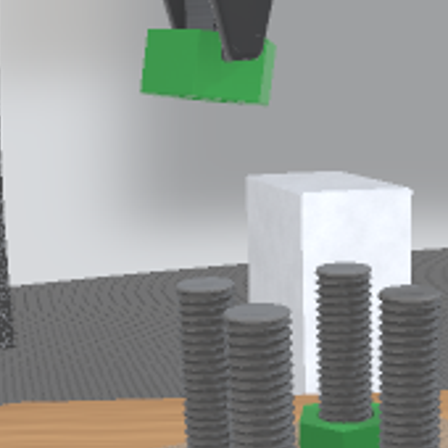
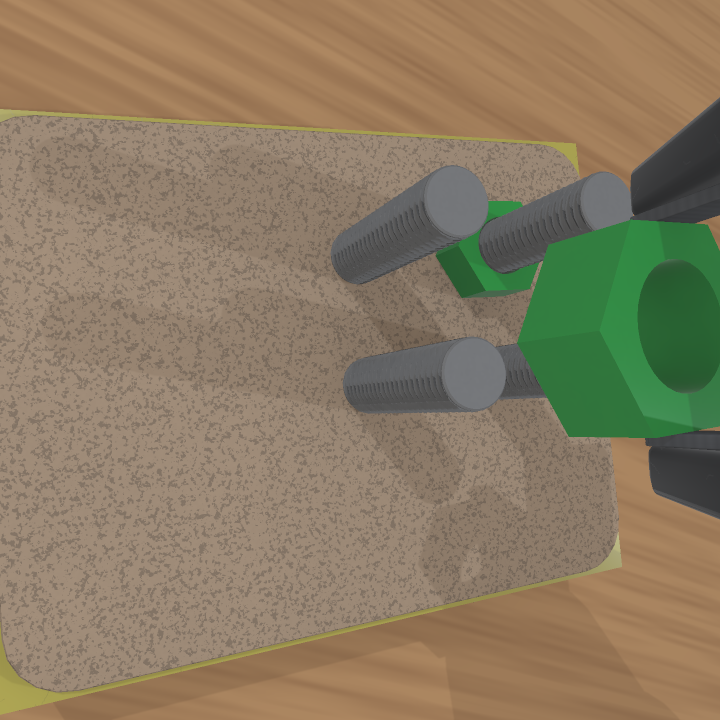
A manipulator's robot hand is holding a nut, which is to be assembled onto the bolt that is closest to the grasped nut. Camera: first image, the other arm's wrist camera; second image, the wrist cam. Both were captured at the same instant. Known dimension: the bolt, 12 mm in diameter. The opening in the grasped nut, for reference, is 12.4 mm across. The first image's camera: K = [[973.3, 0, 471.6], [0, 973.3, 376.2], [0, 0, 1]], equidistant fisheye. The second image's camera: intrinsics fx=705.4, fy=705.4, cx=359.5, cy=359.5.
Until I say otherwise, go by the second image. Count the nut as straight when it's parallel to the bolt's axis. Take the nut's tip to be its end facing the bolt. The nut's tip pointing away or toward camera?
toward
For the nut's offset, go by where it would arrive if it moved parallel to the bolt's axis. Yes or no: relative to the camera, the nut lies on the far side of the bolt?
No
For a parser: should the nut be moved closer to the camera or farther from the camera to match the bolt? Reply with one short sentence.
It should be moved farther from the camera.
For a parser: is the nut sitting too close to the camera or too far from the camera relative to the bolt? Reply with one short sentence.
It is too close to the camera.
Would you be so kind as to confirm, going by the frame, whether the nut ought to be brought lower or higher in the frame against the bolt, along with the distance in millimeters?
Lower, 2.5 mm
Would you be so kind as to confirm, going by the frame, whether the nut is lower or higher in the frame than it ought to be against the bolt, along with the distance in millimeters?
Higher, 2.5 mm
